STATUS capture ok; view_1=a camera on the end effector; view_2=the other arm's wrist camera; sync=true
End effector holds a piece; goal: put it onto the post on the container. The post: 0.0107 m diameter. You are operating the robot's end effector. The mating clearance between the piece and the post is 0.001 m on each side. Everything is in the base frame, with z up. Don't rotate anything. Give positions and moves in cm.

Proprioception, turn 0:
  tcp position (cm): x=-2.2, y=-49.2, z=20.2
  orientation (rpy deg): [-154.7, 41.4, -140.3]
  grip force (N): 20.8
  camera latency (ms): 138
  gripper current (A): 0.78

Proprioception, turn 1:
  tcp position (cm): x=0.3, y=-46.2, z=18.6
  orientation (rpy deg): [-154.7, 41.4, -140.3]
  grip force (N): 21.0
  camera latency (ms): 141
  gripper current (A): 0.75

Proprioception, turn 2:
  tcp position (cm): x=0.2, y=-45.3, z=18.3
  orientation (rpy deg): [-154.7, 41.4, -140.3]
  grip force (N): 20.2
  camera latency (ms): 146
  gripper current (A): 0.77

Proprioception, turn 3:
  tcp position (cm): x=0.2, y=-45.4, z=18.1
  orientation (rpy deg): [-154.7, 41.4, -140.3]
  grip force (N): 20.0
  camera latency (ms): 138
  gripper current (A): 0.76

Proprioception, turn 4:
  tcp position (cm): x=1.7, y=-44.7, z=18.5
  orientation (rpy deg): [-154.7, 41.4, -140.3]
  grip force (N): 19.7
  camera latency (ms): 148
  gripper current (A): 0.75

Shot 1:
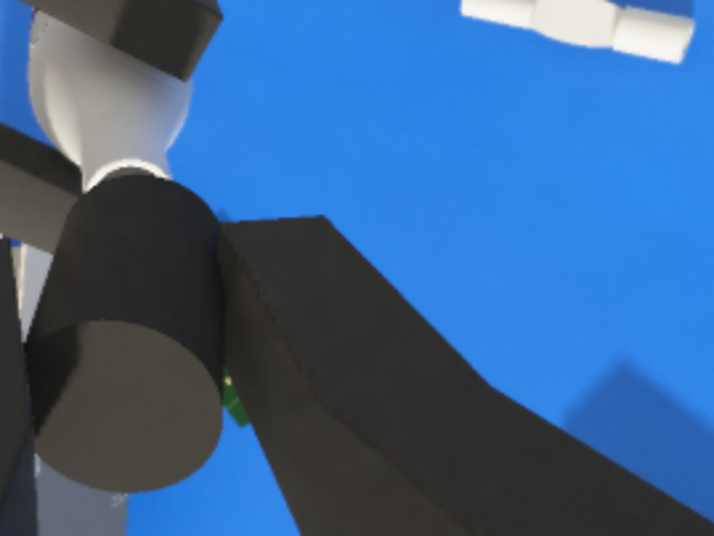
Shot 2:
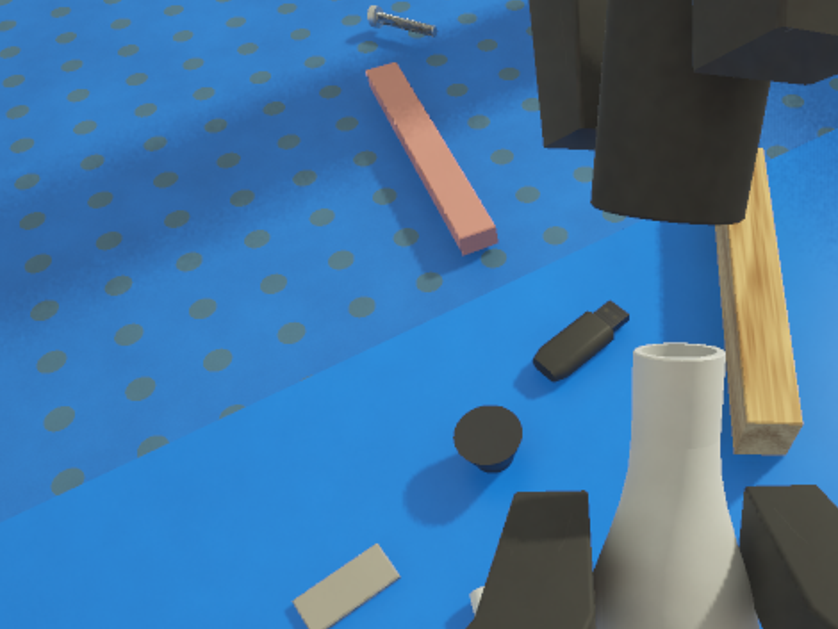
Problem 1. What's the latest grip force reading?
19.7 N

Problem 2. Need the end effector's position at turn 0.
x=-2.2, y=-49.2, z=20.2
